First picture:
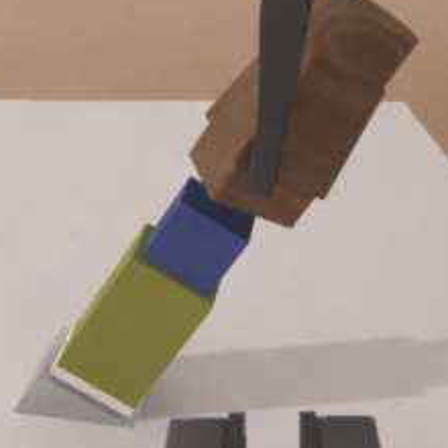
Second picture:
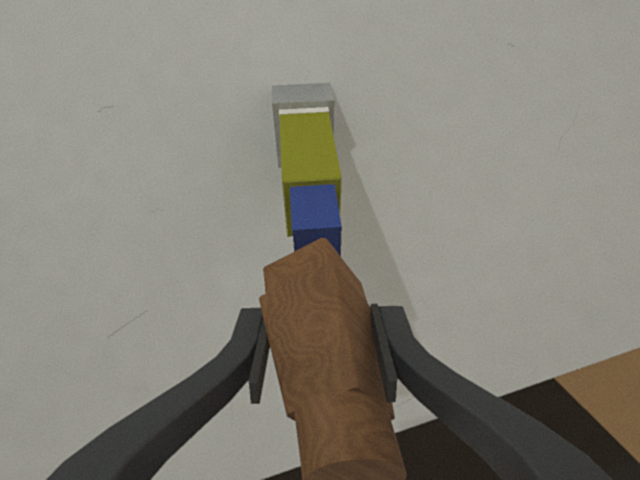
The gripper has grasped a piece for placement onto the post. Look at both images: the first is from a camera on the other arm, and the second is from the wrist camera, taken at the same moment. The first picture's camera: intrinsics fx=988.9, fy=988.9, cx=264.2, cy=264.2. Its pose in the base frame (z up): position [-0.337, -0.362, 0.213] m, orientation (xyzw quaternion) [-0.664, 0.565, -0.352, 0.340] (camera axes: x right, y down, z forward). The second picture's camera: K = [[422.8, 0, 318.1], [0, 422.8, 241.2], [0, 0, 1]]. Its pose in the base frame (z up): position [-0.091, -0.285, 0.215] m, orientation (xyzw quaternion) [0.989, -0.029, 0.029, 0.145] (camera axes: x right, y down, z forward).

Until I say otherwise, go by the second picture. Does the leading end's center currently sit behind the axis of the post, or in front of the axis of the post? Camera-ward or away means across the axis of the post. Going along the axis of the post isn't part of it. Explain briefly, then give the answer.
The second picture: leading end at [314, 276], post at [317, 252]
The first picture: leading end at [240, 191], post at [219, 208]
Let g be the gap along the axis, d the offset away from the second picture's camera, and s the offset to the right in the second picture
s ≈ -1.9 mm
In the second picture it looks 7.8 mm out along the axis: 0.73 g + 0.69 d + 0.01 s = 7.8
In the first picture it looks 1.8 mm across the axis (right is positive): 0.98 d - 0.2 s = 1.8
Solving: g = 9.3 mm, d = 1.4 mm
=> behind
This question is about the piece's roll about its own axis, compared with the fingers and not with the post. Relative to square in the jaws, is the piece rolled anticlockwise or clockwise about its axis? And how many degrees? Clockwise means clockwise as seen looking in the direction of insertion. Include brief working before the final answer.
Across its leading end, its midline runs from [285, 290] to [345, 261]
Square in the fingers, that would run from [280, 281] to [348, 271]
So it's rolled about 27° anticlockwise
=> anticlockwise, 27°
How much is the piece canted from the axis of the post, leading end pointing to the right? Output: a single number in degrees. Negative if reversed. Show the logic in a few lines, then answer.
Leading end at [314, 276]
50 mm back along its center line: [345, 426]
If it were straight, that would be at [329, 428]
The difference has a component of 16.3 px to the right
At about 3.97 px/mm, that's 16.3 / 3.97 = 4.1 mm
Its rear end leans asin(4.1 / 50) = 5° that way, so its leading end points to the left
=> -5
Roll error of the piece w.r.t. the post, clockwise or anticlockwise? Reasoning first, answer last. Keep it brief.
Across its leading end, its midline runs from [285, 290] to [345, 261]
Matched to the post, that would run from [280, 281] to [348, 271]
So it's rolled about 27° anticlockwise
=> anticlockwise
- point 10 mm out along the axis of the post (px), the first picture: [237, 183]
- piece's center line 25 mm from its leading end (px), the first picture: [289, 122]
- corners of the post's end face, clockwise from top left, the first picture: [190, 175], [255, 216], [249, 243], [180, 200]
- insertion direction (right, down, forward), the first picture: [-0.54, 0.69, 0.48]
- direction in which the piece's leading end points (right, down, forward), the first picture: [-0.56, 0.72, 0.41]
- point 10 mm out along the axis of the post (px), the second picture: [320, 274]
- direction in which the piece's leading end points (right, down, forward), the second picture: [-0.16, -0.70, 0.69]
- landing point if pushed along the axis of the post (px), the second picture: [312, 256]
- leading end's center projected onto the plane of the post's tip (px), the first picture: [222, 214]
